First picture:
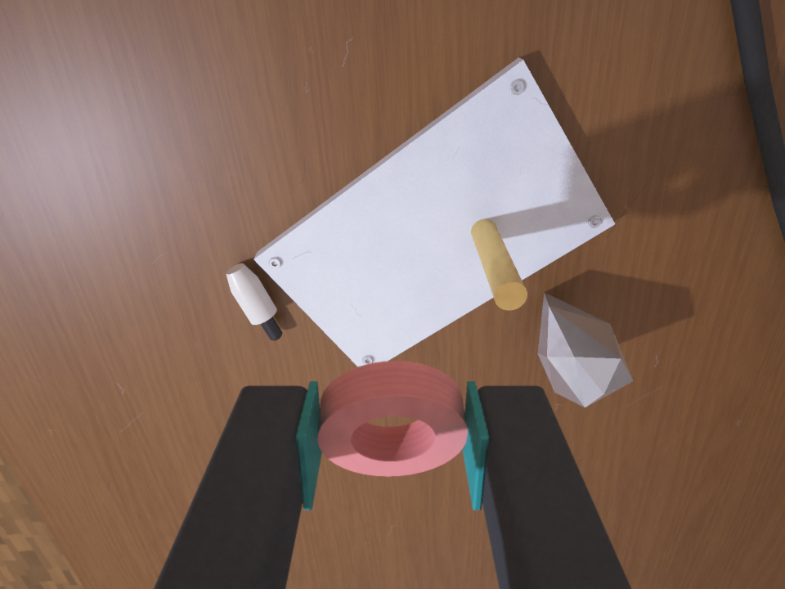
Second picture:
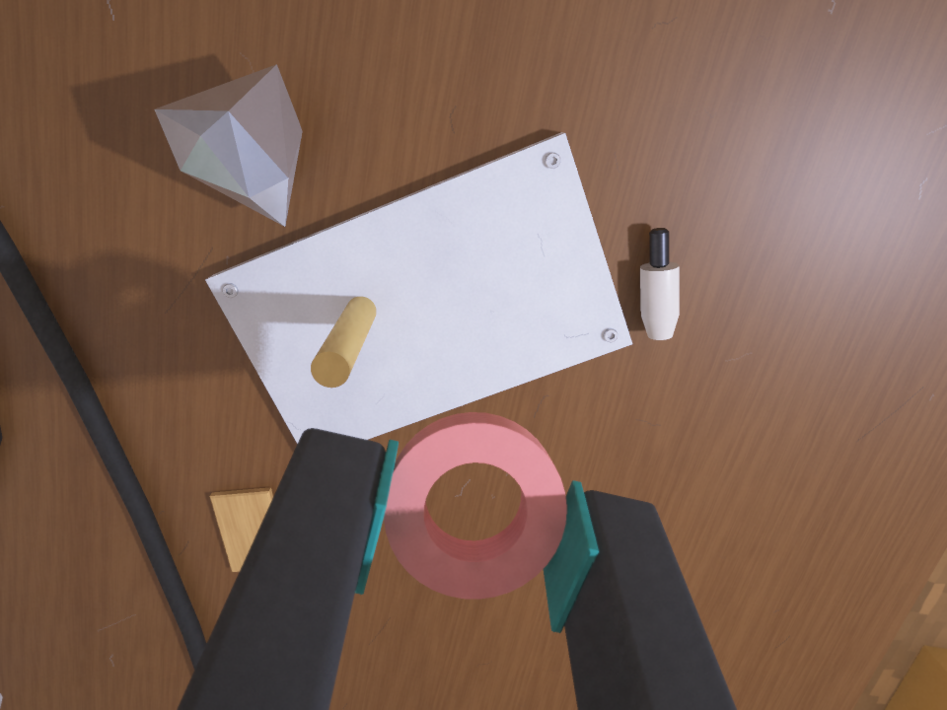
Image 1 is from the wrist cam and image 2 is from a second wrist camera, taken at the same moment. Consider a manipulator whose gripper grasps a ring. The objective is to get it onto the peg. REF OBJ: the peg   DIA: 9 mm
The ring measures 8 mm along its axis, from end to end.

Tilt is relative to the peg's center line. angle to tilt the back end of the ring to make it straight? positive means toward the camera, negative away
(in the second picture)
-14°

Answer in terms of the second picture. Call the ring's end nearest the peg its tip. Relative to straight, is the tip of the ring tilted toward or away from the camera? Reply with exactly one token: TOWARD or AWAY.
AWAY

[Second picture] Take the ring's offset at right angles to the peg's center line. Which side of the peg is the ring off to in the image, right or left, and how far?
Right, 33 mm

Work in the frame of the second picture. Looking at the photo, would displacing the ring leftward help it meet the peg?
Yes

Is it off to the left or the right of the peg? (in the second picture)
right
